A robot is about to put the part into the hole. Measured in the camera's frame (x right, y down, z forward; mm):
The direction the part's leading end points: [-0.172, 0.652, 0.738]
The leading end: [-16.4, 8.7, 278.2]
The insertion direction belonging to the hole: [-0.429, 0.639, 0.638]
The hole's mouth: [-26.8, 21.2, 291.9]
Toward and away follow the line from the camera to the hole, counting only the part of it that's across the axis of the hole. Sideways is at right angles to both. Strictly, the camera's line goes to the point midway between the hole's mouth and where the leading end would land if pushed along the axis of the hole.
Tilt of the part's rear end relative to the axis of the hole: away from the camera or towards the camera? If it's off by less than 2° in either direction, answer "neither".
Towards

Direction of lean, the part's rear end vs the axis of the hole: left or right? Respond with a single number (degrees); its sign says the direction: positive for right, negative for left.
-13

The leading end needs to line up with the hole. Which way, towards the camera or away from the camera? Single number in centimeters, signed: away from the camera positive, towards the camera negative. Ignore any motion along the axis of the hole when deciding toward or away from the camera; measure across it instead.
0.03

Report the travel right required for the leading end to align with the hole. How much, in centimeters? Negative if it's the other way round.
-0.17
